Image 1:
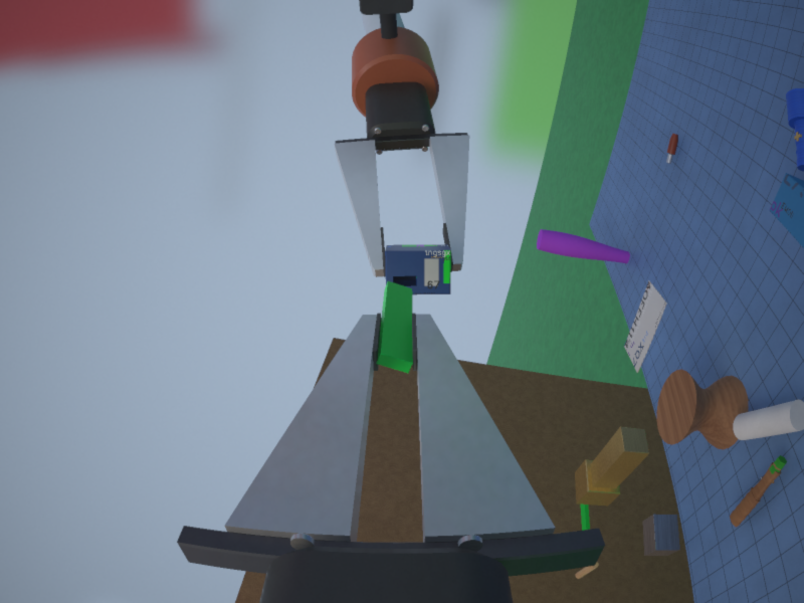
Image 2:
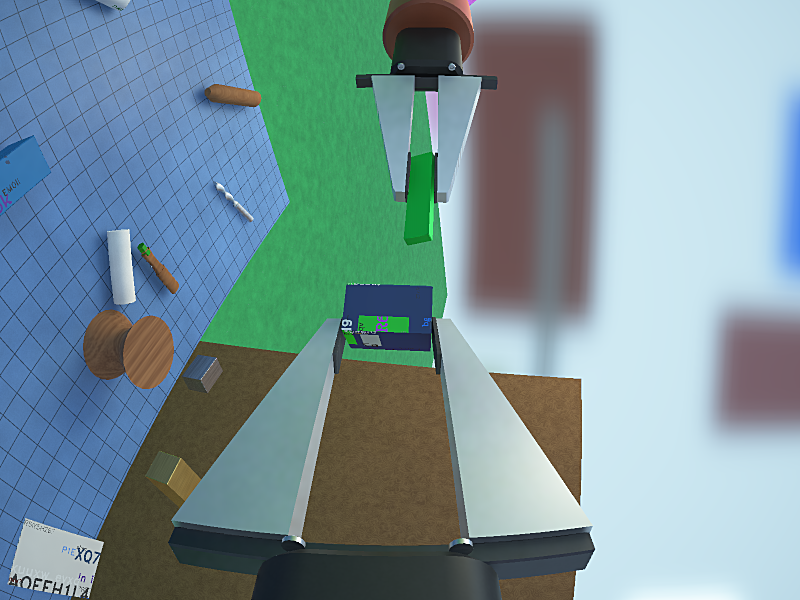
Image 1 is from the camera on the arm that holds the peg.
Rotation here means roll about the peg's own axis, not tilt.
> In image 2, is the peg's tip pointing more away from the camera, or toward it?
toward

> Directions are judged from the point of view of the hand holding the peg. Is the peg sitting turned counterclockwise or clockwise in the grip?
clockwise

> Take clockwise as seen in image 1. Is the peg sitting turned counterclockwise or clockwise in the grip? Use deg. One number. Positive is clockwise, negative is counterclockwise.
20
